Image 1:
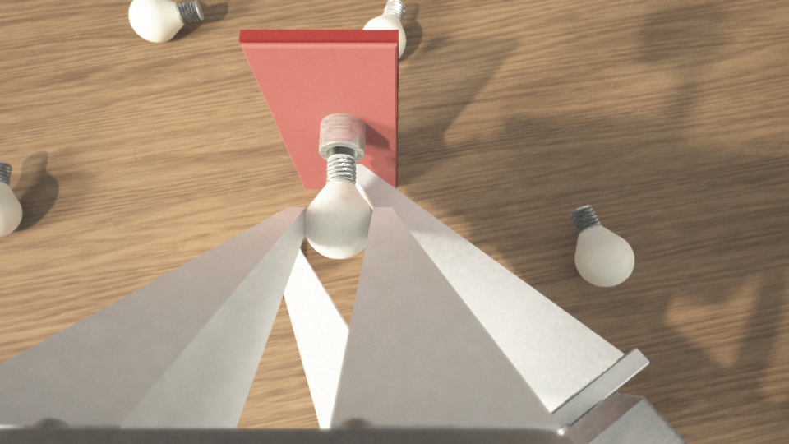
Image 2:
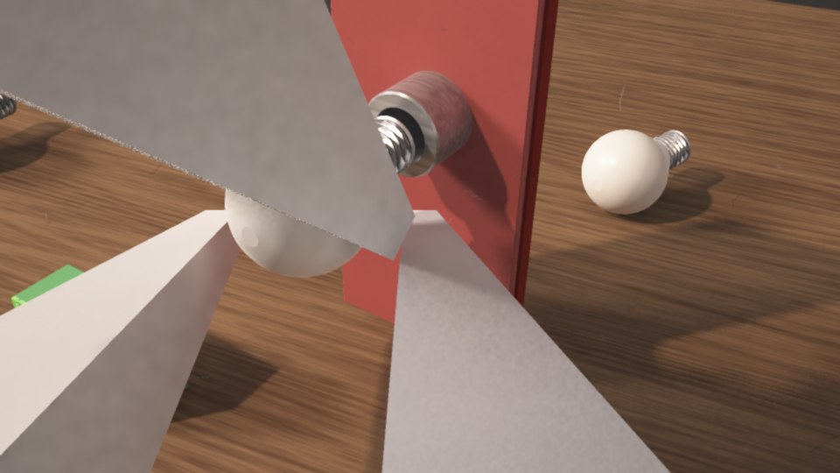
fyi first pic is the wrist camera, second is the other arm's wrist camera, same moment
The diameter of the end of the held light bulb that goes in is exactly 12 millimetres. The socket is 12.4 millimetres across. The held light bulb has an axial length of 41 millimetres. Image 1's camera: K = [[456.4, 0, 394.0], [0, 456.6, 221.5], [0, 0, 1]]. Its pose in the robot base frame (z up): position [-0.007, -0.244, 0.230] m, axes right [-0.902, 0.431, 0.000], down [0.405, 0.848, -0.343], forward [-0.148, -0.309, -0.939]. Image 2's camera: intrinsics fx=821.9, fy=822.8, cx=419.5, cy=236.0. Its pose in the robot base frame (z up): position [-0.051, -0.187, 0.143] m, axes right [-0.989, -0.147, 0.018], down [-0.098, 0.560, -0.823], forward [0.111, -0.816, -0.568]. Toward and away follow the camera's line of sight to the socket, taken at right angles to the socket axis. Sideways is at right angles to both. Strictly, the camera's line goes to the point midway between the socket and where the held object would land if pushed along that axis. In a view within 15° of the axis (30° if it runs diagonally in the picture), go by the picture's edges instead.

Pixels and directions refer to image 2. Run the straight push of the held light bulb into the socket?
Yes. It's lined up and straight, so slide it straight in.
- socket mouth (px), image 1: [341, 153]
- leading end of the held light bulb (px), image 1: [342, 160]
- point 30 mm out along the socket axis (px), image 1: [338, 223]
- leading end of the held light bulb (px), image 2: [392, 142]
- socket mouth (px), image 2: [399, 136]
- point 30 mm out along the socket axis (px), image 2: [302, 200]
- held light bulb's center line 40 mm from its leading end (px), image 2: [252, 235]
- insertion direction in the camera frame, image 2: [0.56, -0.46, 0.69]
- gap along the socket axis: 3 mm
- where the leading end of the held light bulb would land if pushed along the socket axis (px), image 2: [400, 136]
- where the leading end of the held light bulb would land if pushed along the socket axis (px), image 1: [342, 153]
